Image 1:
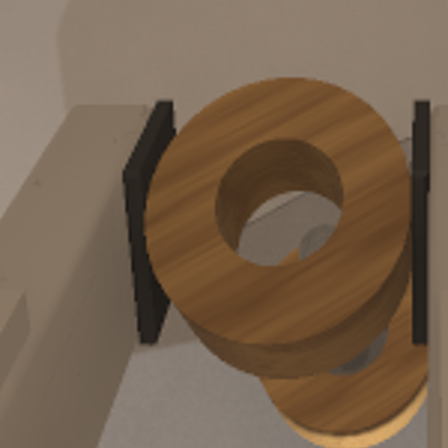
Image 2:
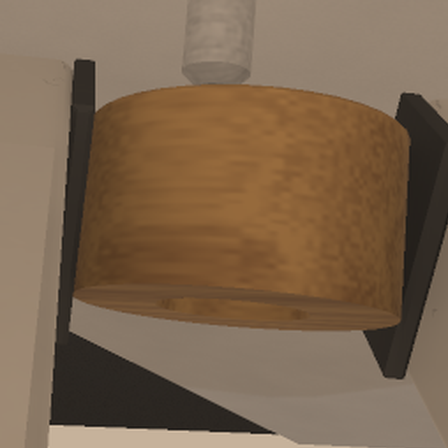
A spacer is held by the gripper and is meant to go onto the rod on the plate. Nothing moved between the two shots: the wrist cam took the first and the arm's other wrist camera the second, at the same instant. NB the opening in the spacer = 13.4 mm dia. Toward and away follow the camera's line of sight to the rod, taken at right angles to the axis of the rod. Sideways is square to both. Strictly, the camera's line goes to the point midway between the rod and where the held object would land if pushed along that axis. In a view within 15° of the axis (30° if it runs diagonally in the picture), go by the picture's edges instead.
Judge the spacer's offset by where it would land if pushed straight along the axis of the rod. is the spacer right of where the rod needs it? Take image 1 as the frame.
no
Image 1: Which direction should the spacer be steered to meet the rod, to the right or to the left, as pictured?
It should be steered to the right.
